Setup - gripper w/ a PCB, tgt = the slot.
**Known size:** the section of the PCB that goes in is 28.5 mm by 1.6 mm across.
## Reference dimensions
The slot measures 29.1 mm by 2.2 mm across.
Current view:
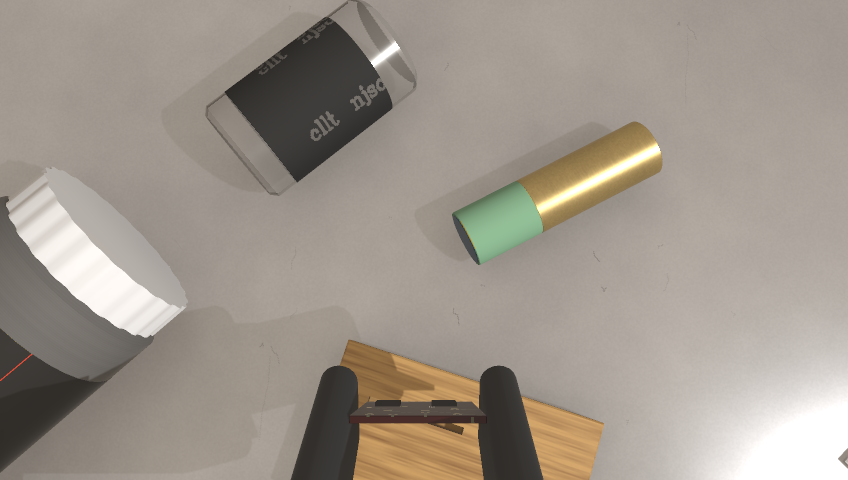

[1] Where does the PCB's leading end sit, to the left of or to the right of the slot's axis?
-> right
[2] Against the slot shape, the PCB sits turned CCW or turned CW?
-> CCW
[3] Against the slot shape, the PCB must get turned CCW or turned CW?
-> CW
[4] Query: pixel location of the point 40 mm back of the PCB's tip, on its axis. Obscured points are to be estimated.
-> (418, 417)
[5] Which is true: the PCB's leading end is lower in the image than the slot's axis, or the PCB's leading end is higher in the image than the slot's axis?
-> higher
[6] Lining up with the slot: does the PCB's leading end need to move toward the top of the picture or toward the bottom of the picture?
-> down
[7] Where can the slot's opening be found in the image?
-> (415, 415)
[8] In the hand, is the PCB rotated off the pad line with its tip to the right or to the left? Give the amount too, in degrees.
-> 0°
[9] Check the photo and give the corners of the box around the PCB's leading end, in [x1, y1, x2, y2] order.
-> [367, 401, 471, 407]
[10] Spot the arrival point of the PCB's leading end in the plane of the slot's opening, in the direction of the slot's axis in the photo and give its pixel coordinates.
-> (419, 401)
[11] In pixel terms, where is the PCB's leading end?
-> (419, 404)
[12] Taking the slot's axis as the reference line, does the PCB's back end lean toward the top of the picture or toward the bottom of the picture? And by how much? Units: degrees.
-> 0°
